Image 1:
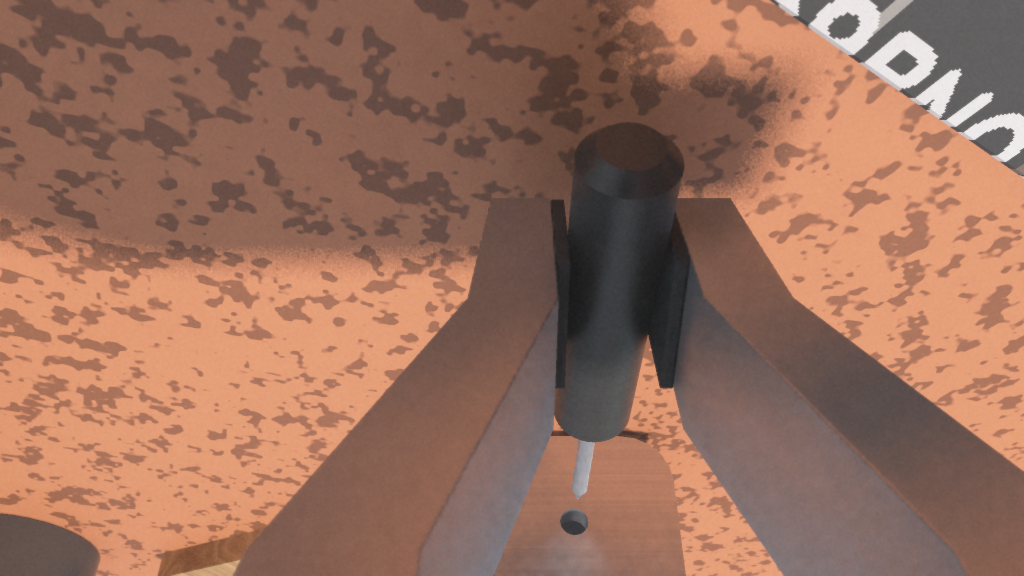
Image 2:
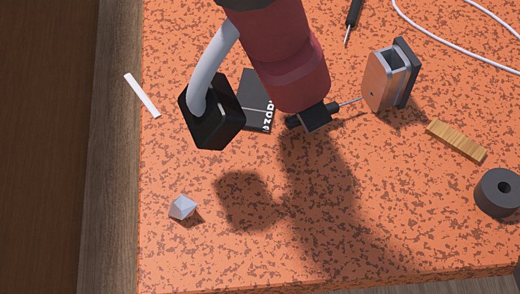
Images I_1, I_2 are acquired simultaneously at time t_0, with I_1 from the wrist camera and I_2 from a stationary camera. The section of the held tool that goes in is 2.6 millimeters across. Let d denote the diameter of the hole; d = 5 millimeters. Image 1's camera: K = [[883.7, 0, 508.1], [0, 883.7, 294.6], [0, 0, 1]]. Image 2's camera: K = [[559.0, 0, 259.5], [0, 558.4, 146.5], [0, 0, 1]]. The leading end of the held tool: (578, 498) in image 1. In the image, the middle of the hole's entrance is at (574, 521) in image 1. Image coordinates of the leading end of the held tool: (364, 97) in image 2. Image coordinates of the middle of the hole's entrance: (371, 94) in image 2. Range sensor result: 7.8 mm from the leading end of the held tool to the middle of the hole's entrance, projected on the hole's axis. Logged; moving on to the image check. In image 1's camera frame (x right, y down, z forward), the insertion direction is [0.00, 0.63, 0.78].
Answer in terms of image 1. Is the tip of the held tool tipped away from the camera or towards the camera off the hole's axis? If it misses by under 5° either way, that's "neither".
neither
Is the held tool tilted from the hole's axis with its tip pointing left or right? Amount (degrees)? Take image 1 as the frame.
0°
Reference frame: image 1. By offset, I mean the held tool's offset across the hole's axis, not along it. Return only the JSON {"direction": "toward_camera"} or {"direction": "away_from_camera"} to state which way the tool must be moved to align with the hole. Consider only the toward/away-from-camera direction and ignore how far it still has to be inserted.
{"direction": "toward_camera"}
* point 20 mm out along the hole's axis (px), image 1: (581, 468)
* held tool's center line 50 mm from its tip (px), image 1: (604, 322)
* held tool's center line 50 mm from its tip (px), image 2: (315, 113)
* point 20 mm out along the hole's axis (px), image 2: (352, 101)
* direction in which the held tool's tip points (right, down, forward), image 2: [0.92, -0.32, 0.21]
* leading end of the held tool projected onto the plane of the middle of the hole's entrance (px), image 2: (371, 94)
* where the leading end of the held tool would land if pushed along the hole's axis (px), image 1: (575, 517)
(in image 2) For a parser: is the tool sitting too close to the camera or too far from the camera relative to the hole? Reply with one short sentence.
It is too far from the camera.
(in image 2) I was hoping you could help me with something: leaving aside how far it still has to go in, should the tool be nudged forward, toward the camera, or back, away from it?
forward
